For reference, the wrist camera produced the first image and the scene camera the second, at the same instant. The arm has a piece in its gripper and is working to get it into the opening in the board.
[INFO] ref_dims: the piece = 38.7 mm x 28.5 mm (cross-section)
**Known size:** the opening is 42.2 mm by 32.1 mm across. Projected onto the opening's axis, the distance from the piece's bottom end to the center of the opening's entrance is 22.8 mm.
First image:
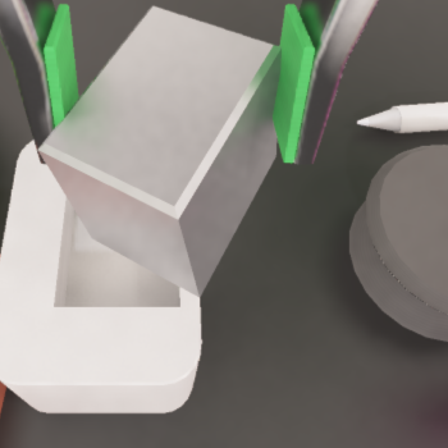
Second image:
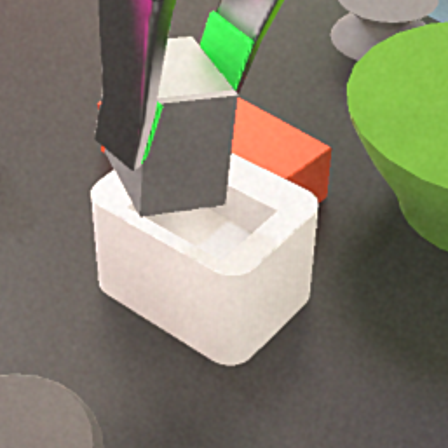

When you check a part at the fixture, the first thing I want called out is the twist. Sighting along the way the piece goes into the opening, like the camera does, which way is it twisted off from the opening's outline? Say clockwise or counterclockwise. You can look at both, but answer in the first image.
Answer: clockwise
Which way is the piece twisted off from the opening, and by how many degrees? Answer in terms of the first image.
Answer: Clockwise, 31°
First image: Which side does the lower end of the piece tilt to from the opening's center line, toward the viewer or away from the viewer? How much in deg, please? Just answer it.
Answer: 0 deg
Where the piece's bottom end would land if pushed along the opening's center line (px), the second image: [164, 232]
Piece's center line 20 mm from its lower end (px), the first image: [176, 156]
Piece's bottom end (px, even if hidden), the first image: [186, 198]
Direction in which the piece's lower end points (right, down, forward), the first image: [0.14, 0.58, 0.80]
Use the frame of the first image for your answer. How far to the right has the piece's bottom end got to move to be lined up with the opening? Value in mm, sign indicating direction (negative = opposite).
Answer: -17.2
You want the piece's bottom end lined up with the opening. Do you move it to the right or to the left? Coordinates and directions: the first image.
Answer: Left
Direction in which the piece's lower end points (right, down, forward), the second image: [-0.06, 0.83, 0.55]
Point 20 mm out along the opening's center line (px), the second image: [201, 164]
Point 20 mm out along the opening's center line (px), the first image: [115, 195]
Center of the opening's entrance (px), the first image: [120, 229]
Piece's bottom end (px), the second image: [163, 180]
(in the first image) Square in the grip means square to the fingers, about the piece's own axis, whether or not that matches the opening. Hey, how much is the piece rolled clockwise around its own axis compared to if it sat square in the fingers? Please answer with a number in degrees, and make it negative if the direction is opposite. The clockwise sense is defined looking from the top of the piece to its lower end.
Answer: 31
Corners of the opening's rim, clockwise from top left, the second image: [126, 207], [184, 162], [278, 210], [221, 260]
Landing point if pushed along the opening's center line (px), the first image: [183, 237]
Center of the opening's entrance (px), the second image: [201, 209]
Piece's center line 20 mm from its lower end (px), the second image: [167, 128]
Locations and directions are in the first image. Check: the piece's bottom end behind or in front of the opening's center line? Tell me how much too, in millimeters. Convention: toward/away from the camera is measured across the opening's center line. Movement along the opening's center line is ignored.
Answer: 3.2 mm in front
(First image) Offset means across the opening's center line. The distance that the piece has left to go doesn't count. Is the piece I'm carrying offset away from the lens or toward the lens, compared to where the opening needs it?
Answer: It's offset toward the lens.
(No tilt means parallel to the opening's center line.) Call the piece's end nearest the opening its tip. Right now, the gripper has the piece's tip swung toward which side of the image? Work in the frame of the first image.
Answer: Right
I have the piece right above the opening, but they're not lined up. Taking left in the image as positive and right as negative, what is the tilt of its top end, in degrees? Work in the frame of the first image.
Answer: 8°
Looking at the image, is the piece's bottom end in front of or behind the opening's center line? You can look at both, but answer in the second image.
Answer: In front
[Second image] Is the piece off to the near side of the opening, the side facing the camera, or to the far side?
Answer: near
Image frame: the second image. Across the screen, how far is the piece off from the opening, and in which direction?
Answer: 13.0 mm to the left
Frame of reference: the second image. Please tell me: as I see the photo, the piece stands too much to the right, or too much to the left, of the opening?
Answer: Too much to the left
